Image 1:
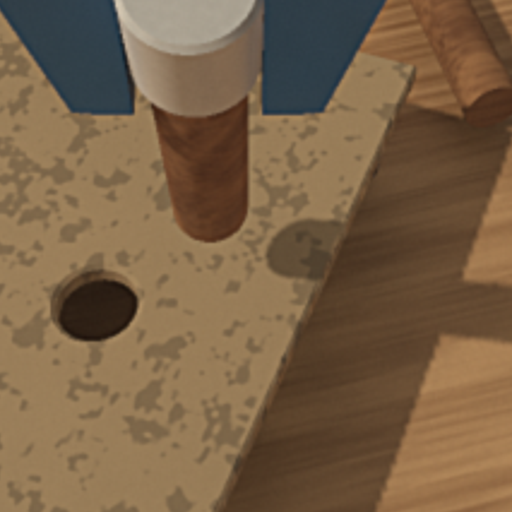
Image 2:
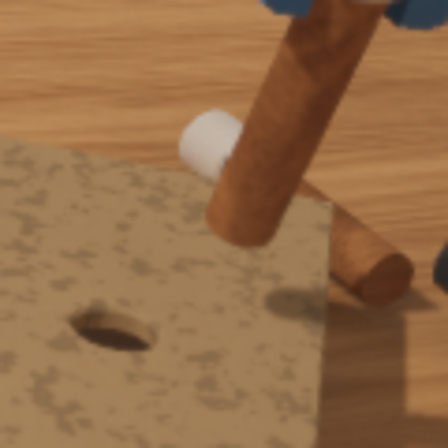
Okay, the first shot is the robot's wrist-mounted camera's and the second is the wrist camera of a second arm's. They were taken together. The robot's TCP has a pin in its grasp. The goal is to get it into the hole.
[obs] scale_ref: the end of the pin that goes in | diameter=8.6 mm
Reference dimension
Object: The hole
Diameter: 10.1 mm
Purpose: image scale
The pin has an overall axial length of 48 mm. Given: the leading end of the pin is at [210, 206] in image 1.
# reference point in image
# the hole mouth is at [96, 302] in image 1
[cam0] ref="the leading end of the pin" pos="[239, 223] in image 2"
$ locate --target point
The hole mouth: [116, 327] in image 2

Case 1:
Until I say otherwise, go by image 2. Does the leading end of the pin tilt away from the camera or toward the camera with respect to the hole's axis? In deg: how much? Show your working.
If it were straight, the pin would be seen about 66° from end-on
It's seen about 52° from end-on
Its top leans 66 - 52 = 14° toward the camera, so its leading end points away from the camera
=> 14° away
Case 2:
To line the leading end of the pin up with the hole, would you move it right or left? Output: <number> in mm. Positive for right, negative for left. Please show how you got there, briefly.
Leading end at [239, 223], hole at [116, 327]
Gap along the axis ≈ 11.5 mm
Pushed straight in, it lands at [220, 308]
Its miss has a component of 97.4 px right
Scale that way ≈ 8.57 px/mm
Offset = 97.4 / 8.57 = 11.4 mm
=> -11.4
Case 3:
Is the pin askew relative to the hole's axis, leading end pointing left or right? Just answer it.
Left
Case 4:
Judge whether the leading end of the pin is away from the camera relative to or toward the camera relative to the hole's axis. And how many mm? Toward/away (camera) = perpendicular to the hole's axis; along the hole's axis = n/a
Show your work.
Image 2: leading end at [239, 223], hole at [116, 327]
Image 1: leading end at [210, 206], hole at [96, 302]
Let g be the gap along the axis, d the offset away from image 2's camera, and s the offset to the right in image 2
s ≈ 11.4 mm
In image 2 it looks 14.9 mm out along the axis: 0.89 g + 0.46 d - 0.01 s = 14.9
In image 1 it looks 15.5 mm across the axis (right is positive): 0.68 d + 0.73 s = 15.5
Solving: g = 11.4 mm, d = 10.6 mm
=> 10.6 mm away
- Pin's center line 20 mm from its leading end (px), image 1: [203, 138]
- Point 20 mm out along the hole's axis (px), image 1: [63, 204]
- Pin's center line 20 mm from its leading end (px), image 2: [300, 94]
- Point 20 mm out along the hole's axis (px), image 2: [147, 172]
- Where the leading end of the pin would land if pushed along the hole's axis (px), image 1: [218, 261]
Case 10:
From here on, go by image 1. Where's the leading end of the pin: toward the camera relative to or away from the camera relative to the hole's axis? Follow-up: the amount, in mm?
1.7 mm away
